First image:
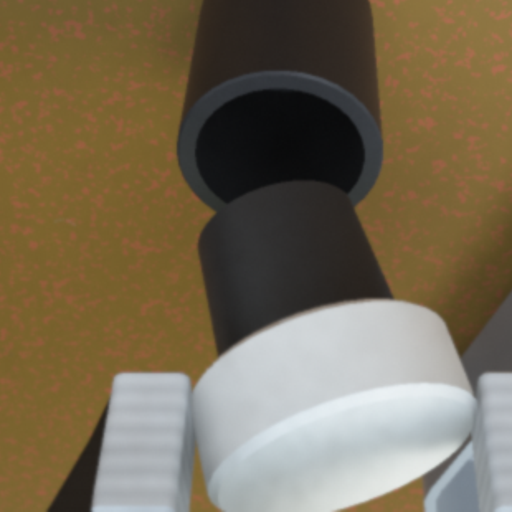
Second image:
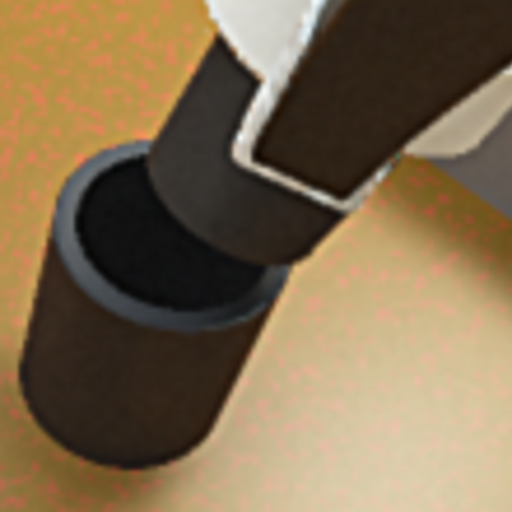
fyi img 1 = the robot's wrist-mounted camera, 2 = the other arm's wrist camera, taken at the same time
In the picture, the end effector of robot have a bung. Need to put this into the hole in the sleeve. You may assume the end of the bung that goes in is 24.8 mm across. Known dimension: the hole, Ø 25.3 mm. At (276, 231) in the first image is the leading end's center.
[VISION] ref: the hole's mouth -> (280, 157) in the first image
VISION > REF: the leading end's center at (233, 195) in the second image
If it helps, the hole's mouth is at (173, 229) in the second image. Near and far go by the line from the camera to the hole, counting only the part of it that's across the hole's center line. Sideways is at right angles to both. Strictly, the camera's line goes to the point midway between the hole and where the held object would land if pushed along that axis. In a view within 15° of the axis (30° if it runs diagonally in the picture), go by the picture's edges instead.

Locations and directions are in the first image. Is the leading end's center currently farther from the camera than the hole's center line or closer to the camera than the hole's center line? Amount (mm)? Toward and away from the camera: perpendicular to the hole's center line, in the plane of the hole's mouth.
5.3 mm farther

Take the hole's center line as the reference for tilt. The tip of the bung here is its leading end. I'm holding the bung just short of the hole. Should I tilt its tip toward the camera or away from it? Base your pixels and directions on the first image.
Away from the camera.

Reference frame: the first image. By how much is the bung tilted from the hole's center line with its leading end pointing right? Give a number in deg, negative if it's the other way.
-17

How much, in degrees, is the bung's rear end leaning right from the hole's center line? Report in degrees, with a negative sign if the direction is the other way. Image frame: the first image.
17
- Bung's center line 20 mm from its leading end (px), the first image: (315, 354)
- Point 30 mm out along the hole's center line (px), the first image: (272, 310)
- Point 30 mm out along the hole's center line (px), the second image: (233, 61)
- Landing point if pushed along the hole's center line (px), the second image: (212, 246)
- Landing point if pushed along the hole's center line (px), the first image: (279, 183)

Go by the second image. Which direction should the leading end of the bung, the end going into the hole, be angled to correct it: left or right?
right

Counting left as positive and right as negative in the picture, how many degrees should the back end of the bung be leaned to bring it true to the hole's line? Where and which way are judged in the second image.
13°
